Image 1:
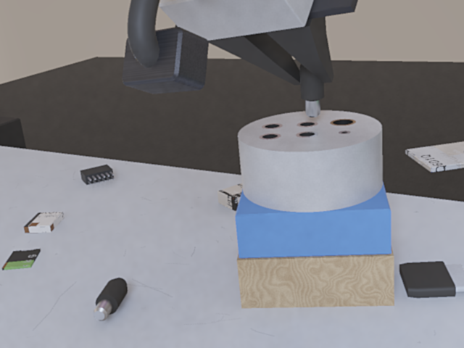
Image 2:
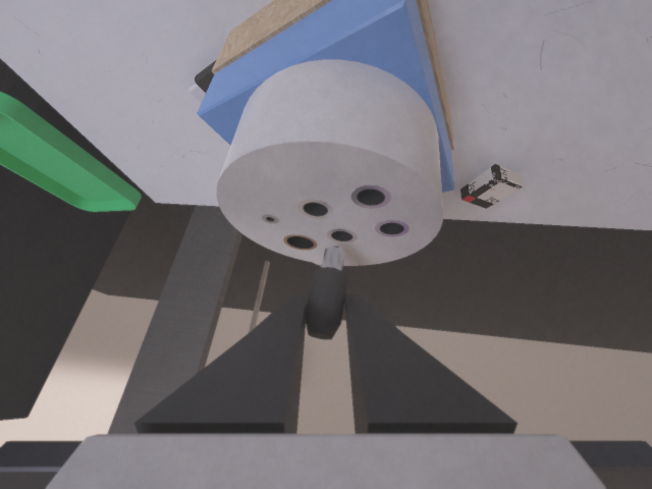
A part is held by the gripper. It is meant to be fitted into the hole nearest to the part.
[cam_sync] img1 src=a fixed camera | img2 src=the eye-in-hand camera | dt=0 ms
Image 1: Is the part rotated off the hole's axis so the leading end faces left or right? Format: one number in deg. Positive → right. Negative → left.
-1

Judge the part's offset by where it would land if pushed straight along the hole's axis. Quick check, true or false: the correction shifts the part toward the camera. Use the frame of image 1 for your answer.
True

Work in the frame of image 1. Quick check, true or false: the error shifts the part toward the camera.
False

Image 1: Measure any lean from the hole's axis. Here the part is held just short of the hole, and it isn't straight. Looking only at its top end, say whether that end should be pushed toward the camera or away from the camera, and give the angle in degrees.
Away from the camera, 4°

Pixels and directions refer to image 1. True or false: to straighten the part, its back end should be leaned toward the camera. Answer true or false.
false

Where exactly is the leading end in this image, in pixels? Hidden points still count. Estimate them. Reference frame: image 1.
(313, 115)

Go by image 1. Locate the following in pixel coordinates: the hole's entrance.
(307, 124)

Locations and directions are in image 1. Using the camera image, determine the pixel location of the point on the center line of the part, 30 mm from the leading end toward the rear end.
(311, 74)

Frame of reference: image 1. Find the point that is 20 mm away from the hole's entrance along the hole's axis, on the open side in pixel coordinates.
(305, 96)

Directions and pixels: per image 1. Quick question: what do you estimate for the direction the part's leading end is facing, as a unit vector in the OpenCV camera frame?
[0.09, 0.91, 0.41]

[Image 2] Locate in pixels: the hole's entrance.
(342, 236)

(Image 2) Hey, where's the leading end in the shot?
(335, 249)

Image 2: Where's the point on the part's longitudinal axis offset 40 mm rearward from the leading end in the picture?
(321, 330)

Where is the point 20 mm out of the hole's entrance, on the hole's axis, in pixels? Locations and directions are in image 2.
(337, 274)

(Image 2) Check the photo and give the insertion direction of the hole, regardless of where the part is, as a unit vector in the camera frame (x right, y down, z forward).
[0.12, -0.89, 0.43]

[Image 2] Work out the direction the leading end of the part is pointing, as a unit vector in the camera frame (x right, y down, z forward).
[0.17, -0.86, 0.48]

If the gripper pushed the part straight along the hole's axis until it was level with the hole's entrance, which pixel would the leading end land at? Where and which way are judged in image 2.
(336, 240)

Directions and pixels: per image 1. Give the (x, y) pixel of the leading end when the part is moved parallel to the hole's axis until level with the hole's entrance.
(313, 122)
